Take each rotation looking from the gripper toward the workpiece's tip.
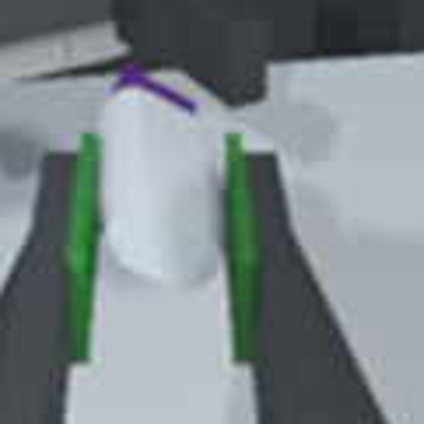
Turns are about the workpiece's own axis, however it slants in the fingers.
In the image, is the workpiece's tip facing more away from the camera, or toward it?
Away
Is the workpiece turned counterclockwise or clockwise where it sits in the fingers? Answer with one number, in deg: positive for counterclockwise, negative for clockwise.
-30
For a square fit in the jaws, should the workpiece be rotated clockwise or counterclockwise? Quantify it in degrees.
Counterclockwise, 30°
